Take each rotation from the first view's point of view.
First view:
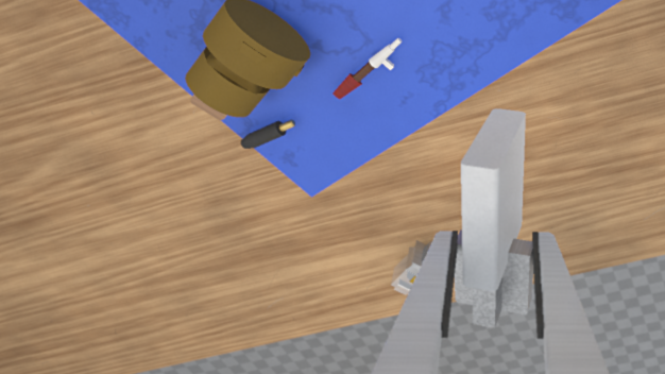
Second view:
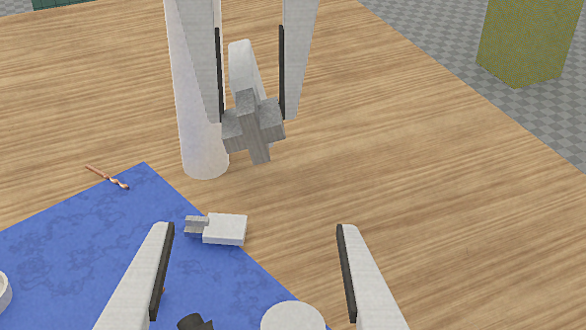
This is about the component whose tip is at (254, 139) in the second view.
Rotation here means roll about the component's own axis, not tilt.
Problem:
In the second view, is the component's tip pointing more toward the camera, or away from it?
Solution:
Toward

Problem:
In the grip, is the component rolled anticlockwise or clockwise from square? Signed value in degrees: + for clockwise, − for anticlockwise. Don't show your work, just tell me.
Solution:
14

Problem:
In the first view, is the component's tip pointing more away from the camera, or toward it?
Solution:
Away
